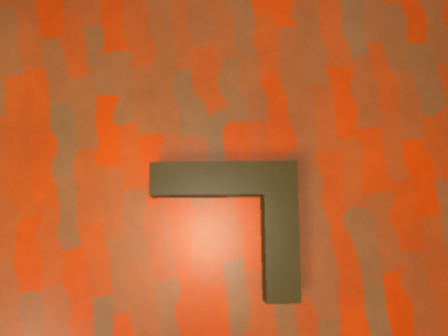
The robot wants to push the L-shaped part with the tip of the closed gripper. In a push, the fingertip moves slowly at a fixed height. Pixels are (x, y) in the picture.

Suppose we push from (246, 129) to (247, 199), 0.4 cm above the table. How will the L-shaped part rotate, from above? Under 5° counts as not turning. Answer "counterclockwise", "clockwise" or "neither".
neither
